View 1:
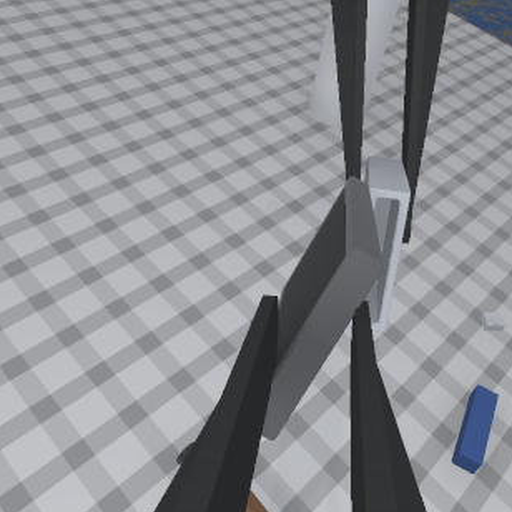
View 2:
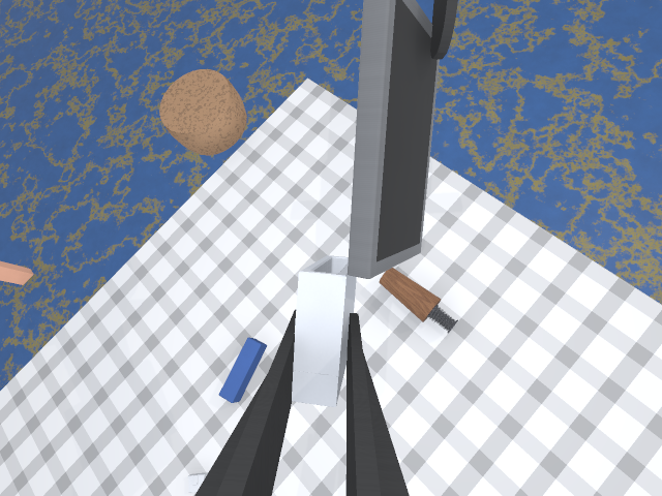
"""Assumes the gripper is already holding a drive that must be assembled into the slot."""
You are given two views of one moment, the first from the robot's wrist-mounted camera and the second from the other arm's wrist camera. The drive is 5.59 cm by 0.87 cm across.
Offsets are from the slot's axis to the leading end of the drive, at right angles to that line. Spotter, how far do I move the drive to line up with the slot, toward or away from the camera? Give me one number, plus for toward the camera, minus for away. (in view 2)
-10.0 mm

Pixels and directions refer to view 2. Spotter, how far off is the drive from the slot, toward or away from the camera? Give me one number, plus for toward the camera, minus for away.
+10.0 mm

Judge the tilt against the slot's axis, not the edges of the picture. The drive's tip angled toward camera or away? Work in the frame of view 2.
away

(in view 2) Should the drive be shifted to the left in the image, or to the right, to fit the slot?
It should be shifted to the left.

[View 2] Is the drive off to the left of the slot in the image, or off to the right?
It's off to the right.
